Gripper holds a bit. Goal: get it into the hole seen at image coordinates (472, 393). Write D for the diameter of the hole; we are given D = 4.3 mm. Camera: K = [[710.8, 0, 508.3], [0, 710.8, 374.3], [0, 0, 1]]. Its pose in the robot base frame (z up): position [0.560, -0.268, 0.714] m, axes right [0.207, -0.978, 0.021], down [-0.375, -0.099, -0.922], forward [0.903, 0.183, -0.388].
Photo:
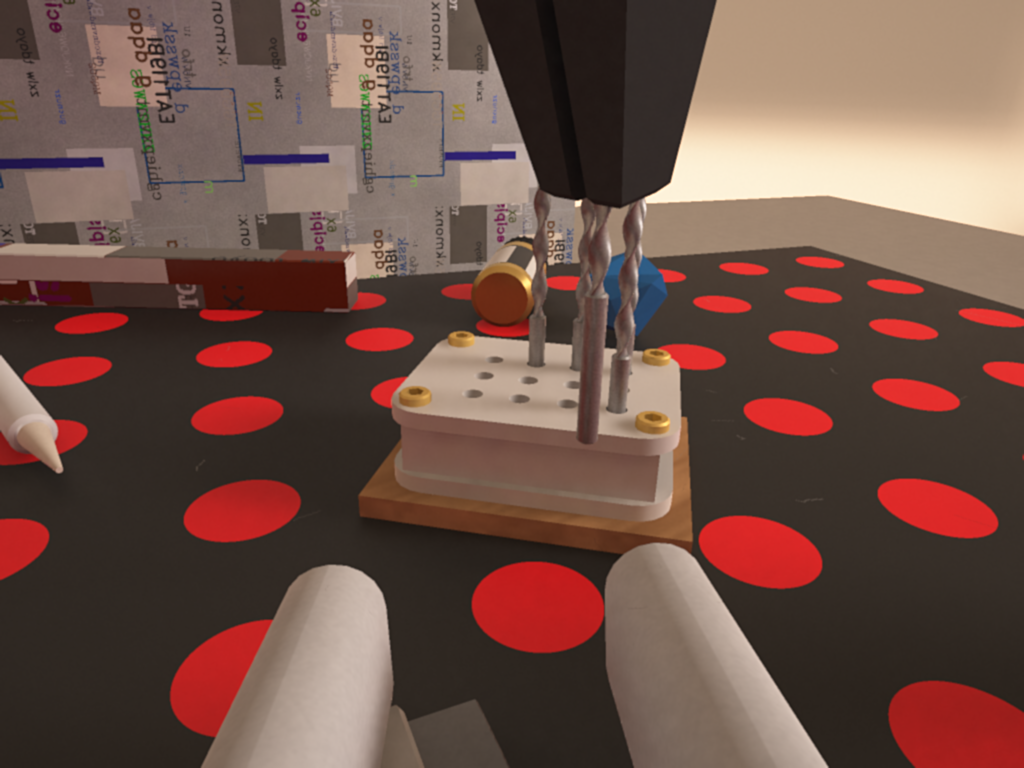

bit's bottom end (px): (586, 440)
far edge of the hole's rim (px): (473, 389)
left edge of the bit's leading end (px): (576, 440)
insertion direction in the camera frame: [-0.02, 0.92, 0.39]
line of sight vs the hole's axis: 66°
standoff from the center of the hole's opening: 4.0 mm
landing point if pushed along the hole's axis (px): (585, 460)
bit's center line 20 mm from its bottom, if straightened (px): (594, 330)
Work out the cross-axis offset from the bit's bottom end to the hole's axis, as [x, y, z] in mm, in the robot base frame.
[22.5, 26.1, 0.0]
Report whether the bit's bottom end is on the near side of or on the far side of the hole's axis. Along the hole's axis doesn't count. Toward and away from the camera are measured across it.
near side
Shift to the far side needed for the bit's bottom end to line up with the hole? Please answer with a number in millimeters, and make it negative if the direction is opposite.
26.6
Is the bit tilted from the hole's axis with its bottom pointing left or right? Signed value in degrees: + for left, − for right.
0
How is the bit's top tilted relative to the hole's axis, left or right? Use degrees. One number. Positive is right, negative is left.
0
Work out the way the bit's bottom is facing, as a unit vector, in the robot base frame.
[0.01, 0.00, -1.00]
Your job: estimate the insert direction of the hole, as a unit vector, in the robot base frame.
[0.00, 0.00, -1.00]
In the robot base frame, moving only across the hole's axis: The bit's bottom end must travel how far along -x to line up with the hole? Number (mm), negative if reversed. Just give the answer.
-22.5
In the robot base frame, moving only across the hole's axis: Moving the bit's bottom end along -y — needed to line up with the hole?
no
